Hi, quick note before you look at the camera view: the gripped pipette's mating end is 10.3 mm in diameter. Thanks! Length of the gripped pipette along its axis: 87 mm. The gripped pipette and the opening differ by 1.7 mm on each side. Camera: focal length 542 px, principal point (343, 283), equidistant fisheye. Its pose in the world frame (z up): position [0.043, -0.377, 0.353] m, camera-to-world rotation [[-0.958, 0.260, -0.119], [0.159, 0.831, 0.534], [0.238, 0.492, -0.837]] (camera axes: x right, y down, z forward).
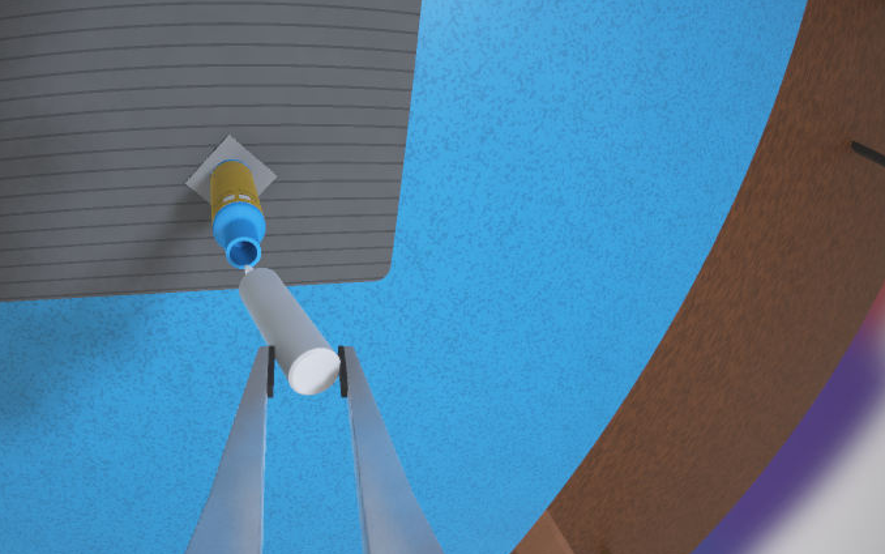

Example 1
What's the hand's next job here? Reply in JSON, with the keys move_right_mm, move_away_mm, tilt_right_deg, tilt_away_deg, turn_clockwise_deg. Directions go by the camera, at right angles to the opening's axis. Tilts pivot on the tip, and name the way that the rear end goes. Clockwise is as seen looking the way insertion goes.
{"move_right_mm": -0.3, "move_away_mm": 3.5, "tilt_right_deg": -10, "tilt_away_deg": 3, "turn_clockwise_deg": 0}
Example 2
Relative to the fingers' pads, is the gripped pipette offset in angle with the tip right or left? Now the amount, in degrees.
19° left
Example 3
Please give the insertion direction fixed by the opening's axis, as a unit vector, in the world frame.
[0.00, 0.00, -1.00]
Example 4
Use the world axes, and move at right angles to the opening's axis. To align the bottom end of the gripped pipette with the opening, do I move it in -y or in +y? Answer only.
+y
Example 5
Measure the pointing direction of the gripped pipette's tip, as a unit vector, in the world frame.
[0.18, 0.03, -0.98]
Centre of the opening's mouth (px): (243, 253)
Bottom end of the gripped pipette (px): (246, 266)
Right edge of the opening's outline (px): (257, 250)
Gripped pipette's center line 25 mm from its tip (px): (261, 290)
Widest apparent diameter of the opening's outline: 28 px
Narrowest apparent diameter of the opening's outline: 25 px
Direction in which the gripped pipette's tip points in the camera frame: [-0.40, -0.41, 0.82]
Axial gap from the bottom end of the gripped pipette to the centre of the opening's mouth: 2.08 cm
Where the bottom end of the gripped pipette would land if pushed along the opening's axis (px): (243, 246)
